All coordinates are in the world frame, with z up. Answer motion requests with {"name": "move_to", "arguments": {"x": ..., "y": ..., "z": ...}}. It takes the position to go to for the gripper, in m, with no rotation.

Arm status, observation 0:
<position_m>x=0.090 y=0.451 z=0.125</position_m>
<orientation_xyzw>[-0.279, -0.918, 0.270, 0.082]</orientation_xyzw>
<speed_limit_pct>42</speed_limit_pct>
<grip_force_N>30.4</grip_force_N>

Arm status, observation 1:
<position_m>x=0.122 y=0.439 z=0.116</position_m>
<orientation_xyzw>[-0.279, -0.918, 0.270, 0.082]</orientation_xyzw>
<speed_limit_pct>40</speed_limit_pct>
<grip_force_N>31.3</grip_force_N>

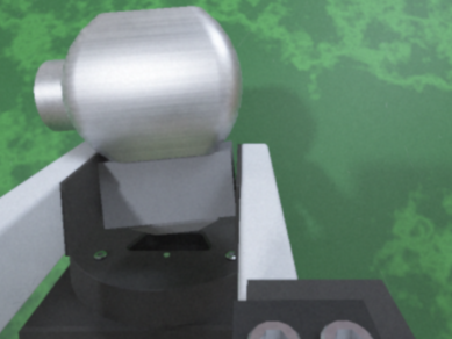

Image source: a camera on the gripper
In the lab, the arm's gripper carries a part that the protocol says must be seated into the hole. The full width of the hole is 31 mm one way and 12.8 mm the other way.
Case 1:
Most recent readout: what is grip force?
31.3 N
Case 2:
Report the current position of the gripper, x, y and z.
x=0.122 y=0.439 z=0.116
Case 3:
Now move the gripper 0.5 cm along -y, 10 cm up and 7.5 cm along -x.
{"name": "move_to", "arguments": {"x": 0.047, "y": 0.434, "z": 0.216}}
